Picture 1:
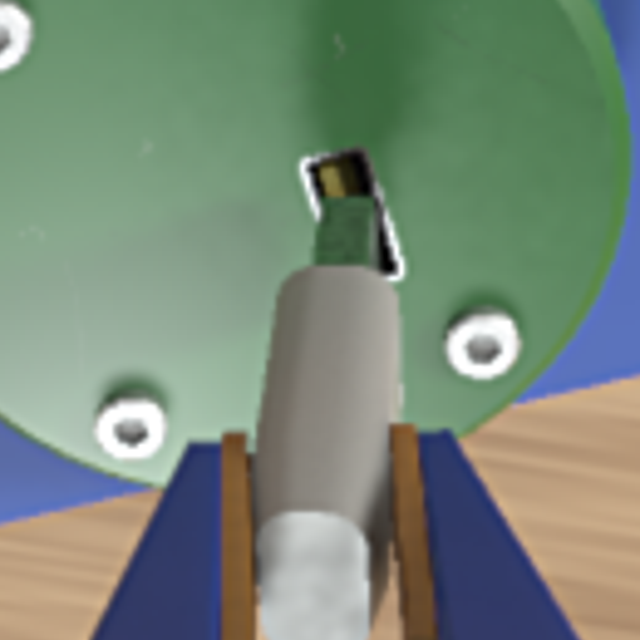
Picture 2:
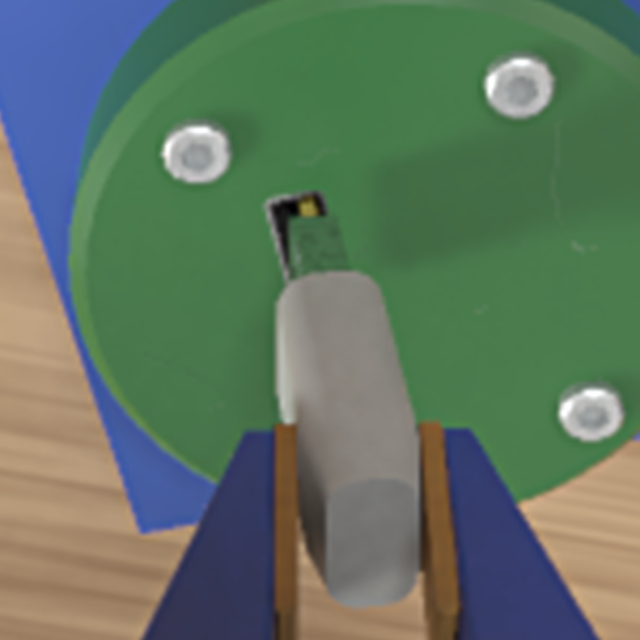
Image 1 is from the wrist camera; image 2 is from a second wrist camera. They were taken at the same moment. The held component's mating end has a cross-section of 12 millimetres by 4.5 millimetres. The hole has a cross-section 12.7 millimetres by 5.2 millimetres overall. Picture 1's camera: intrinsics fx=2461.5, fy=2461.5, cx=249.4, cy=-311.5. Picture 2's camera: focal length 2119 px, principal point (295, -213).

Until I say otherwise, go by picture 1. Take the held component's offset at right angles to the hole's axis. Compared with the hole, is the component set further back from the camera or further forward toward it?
Further back
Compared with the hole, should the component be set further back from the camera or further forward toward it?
Further forward
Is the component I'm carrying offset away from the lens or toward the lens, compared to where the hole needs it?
It's offset away from the lens.
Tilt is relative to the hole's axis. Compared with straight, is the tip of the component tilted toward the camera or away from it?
The tip is tilted 2° toward the camera.
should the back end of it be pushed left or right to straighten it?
right
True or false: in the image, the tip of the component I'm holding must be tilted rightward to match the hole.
False
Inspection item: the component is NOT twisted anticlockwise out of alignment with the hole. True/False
True
